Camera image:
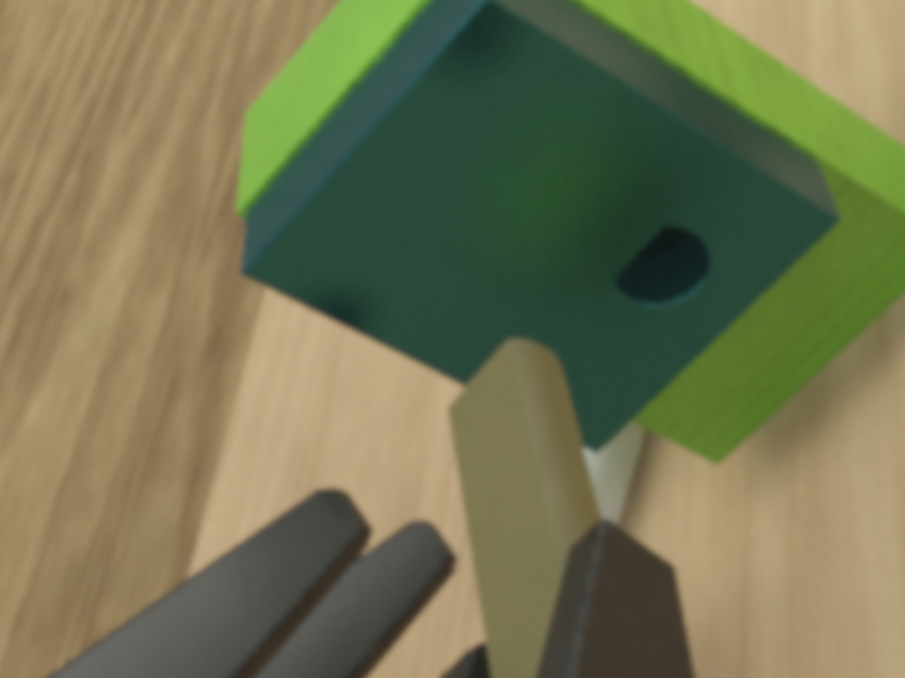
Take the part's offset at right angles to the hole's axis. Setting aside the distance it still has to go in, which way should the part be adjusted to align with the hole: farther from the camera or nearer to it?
Farther

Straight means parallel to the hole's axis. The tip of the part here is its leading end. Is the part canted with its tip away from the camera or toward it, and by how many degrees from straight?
Tip away from the camera, 4°

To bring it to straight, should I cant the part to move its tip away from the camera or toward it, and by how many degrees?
Tip toward the camera, 4°

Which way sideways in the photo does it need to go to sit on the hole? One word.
right

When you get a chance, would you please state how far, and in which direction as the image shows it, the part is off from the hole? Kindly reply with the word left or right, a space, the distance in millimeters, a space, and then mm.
left 20.5 mm

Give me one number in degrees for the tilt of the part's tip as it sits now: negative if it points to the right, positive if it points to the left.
+4°
